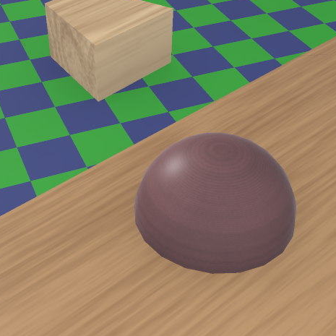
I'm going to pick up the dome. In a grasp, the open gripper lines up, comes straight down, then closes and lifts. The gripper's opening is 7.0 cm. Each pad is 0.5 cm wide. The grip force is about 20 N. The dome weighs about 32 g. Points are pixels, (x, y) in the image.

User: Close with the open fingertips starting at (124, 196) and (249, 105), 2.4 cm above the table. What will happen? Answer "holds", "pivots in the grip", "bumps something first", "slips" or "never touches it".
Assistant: slips
